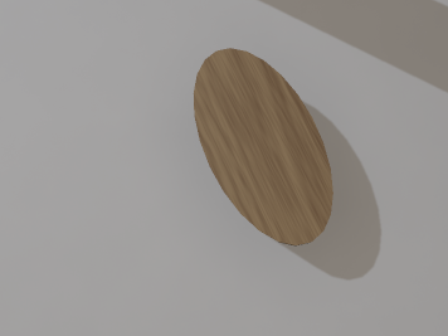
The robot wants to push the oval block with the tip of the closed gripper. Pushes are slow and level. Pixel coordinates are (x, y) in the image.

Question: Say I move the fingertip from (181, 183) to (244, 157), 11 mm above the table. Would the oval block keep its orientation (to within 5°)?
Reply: Yes.
